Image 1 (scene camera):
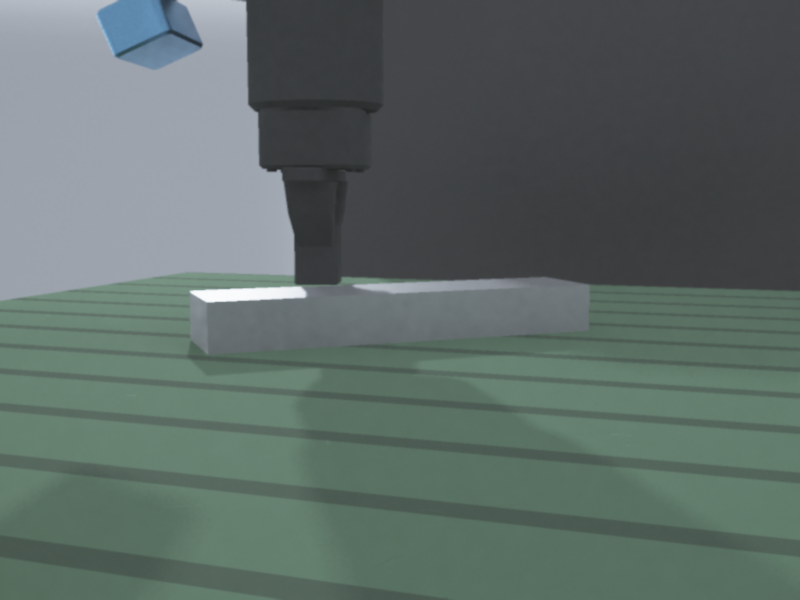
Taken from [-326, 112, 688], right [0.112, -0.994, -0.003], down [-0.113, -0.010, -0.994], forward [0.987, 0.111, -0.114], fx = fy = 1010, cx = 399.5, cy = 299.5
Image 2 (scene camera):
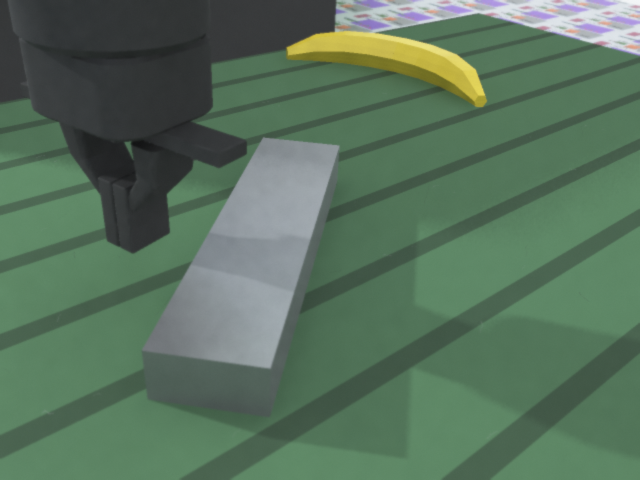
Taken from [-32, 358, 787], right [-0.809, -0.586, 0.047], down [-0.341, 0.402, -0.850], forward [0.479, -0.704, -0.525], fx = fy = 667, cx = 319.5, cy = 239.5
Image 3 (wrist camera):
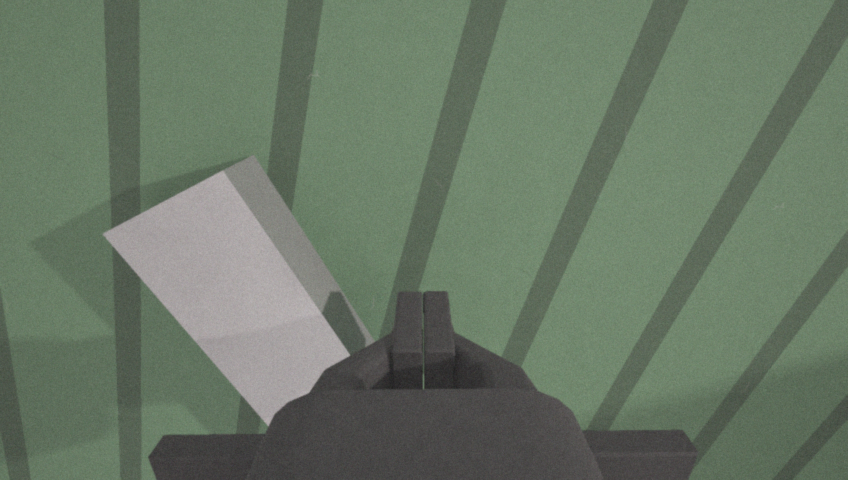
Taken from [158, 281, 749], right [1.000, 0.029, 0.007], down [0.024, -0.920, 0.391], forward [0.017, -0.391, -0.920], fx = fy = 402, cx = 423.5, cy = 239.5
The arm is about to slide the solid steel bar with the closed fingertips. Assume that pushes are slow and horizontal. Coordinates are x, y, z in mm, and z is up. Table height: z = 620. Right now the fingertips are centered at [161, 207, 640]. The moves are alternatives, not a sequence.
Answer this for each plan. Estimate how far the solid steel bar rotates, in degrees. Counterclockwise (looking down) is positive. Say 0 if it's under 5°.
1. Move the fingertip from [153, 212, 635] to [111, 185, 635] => 22
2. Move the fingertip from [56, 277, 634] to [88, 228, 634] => 0
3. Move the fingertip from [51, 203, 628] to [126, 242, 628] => -33
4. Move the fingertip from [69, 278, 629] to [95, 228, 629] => 0
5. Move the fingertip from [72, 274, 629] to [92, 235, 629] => 0
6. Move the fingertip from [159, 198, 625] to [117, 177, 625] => 23
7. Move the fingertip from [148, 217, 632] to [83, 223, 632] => 24
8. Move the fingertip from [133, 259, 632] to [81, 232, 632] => 22
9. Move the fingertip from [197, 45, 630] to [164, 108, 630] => 0
